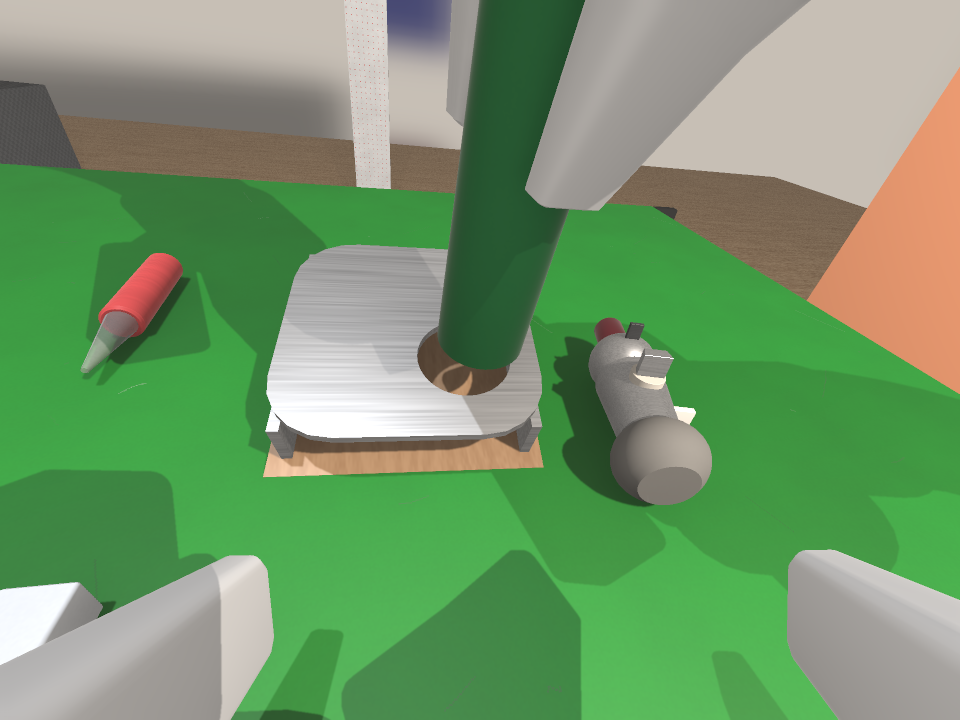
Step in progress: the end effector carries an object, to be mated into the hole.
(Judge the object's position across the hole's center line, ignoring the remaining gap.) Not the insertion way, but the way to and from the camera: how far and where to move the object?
3.2 mm closer to the camera
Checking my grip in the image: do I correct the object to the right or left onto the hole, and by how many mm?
Left, 3.7 mm
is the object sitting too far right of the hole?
yes
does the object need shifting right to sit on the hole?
no
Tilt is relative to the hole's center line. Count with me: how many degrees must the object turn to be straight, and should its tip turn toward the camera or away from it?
5.7 degrees, away from the camera.
